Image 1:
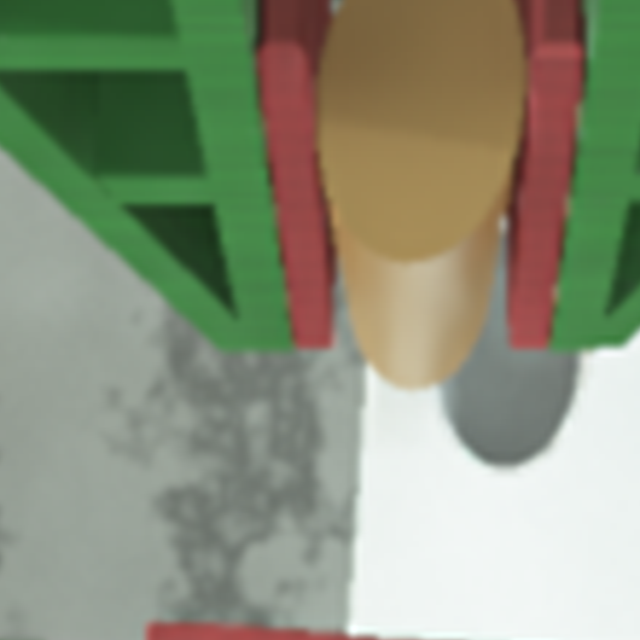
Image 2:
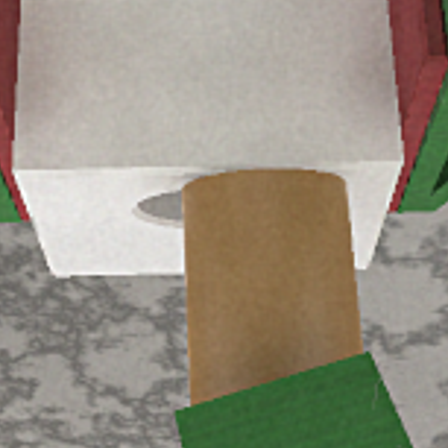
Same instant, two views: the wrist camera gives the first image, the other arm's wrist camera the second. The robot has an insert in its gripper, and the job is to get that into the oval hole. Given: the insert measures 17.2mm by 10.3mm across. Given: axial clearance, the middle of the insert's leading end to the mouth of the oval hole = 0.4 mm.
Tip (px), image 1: [421, 272]
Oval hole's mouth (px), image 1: [509, 346]
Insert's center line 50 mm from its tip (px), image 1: [420, 102]
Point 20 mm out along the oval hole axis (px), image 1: [507, 308]
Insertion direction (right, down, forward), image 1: [0.05, 0.14, 0.99]
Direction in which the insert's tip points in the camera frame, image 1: [0.01, 0.16, 0.99]
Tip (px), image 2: [264, 187]
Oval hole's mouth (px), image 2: [217, 209]
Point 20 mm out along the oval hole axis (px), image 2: [222, 390]
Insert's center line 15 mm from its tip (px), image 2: [273, 328]
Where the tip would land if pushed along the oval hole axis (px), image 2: [263, 183]
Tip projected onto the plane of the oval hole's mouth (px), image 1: [421, 273]
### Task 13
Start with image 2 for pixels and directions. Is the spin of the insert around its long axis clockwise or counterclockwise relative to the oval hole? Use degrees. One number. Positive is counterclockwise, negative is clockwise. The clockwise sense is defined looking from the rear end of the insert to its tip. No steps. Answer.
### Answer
-3
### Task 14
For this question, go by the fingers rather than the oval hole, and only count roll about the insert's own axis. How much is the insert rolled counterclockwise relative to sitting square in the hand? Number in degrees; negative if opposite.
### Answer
-6
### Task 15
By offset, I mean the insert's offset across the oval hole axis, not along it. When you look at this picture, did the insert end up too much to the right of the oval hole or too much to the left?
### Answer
right
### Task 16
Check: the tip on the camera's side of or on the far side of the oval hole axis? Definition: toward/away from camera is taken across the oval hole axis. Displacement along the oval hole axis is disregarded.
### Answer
Camera's side
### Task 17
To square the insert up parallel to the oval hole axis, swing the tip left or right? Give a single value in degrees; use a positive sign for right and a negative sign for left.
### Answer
+1
